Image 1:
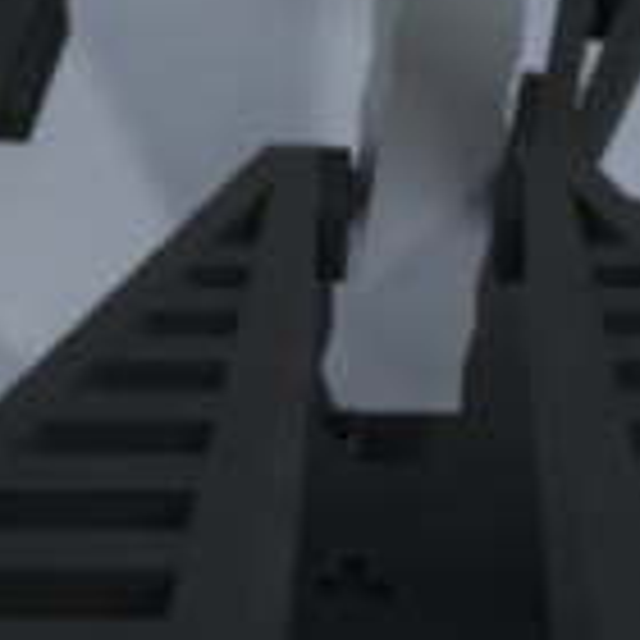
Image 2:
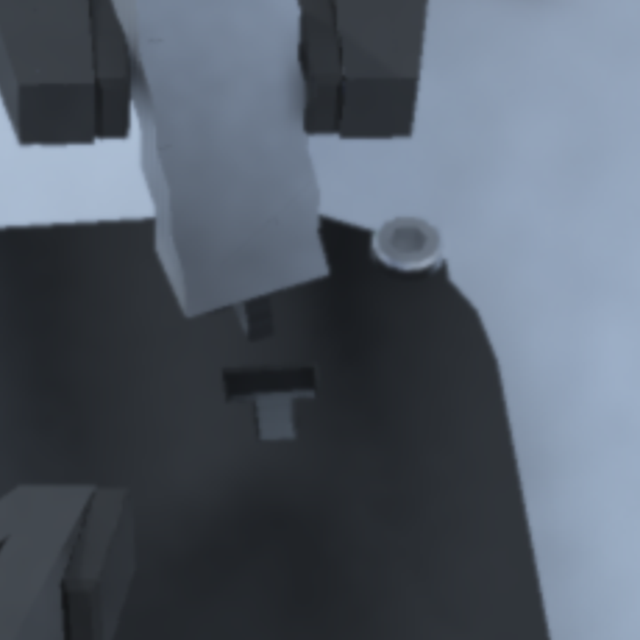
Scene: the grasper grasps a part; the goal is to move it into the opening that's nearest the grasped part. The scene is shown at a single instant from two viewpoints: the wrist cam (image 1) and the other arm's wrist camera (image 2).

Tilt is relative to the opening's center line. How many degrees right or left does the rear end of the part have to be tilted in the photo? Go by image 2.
5° right.
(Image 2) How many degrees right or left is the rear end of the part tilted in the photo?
5° left.
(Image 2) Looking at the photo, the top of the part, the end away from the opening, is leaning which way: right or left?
left
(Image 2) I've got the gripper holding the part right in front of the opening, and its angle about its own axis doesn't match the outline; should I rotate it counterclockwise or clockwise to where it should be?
Rotate it 13° clockwise.
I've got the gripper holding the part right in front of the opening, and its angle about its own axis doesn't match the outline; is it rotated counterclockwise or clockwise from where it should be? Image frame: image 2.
It's rotated 13° counterclockwise from where it should be.
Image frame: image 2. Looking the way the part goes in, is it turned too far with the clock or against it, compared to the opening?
Against it
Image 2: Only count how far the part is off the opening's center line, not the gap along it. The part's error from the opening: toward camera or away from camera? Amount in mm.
Toward camera, 1.4 mm.
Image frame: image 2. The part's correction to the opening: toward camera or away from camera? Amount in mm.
Away from camera, 1.4 mm.
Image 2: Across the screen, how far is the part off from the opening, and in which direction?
1.8 mm to the left
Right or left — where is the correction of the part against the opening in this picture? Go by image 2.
Right
